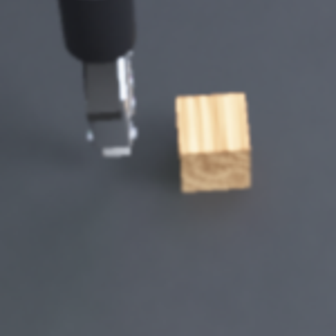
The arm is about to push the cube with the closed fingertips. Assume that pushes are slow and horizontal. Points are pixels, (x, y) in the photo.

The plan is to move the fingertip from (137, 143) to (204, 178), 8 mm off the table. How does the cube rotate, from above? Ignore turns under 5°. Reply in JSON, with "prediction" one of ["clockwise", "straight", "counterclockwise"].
{"prediction": "counterclockwise"}
